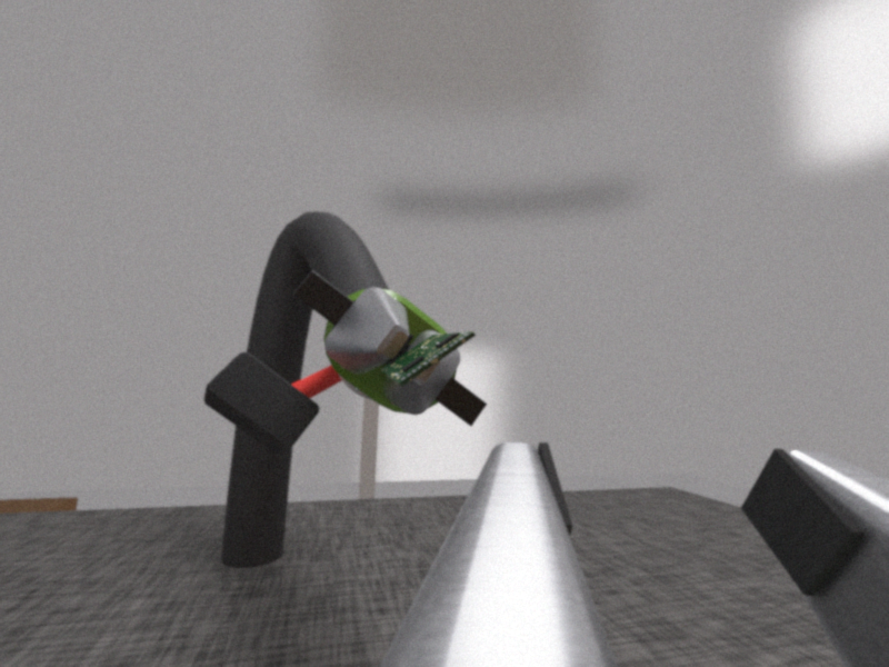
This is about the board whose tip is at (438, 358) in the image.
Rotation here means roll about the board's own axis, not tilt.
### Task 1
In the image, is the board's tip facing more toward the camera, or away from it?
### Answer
toward
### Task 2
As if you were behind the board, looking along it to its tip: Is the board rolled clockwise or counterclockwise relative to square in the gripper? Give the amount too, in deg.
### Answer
19° counterclockwise
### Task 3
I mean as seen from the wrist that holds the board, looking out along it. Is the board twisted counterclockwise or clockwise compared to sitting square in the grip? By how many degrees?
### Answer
19° counterclockwise
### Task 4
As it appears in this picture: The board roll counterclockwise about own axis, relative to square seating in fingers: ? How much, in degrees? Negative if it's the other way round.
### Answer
-19
